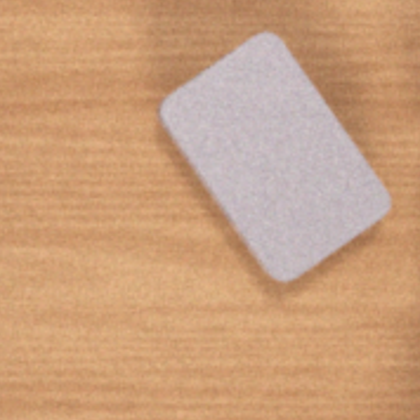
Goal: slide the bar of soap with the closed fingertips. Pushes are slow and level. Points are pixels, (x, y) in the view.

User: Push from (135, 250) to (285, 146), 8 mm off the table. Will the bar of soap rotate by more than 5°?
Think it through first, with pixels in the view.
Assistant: In the view, it goes mostly right.
The center of mass is at (271, 156).
The push's line passes through the center of mass.
Pushing right, through the center of mass, slides it with almost no turn.
Answer: No.
